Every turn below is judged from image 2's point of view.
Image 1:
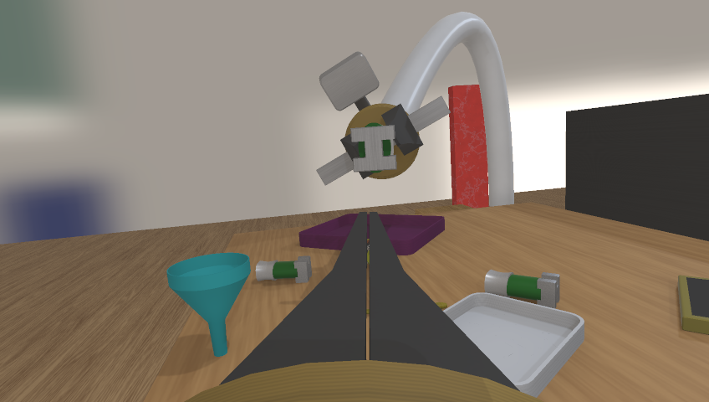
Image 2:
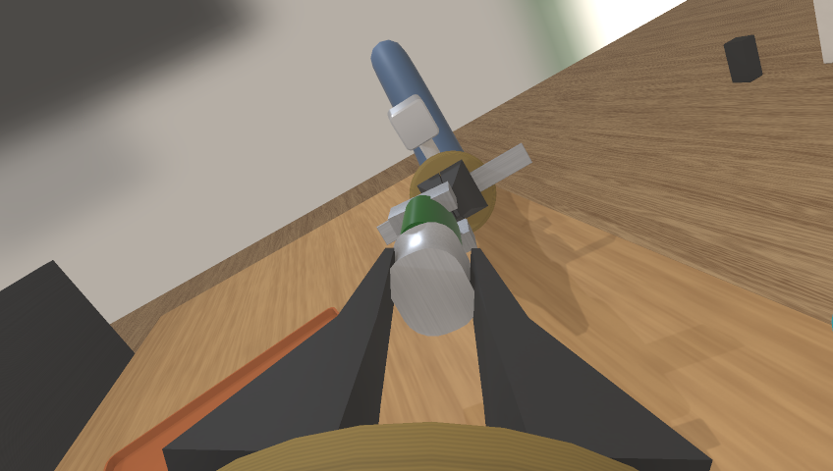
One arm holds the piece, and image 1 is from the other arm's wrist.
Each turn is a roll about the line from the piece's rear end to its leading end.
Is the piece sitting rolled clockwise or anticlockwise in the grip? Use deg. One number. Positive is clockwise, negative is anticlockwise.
-26

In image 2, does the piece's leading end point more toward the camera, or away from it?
away
